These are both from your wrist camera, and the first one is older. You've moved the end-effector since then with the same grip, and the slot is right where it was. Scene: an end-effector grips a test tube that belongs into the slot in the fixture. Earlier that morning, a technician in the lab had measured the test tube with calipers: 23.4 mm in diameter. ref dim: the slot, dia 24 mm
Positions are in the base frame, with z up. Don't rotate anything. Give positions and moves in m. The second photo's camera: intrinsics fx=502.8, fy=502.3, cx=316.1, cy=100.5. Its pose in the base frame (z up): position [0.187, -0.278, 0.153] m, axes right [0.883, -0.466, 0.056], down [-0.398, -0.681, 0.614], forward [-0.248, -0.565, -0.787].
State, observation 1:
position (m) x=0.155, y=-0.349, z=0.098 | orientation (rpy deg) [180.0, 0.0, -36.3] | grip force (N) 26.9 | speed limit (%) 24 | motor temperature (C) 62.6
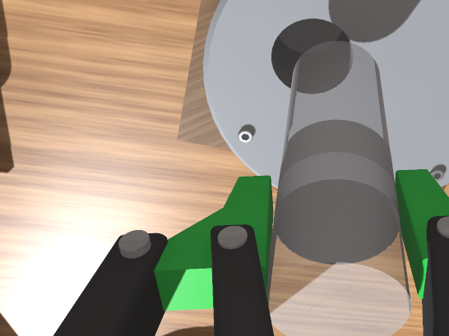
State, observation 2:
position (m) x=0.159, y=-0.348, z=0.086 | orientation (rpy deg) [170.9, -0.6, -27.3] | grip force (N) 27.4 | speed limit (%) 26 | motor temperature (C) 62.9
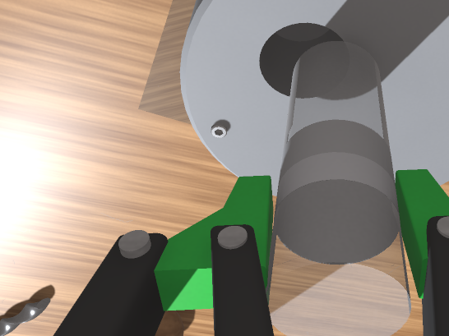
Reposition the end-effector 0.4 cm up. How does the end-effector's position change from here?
x=0.000, y=0.000, z=0.004
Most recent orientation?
[170.9, -0.6, -27.3]
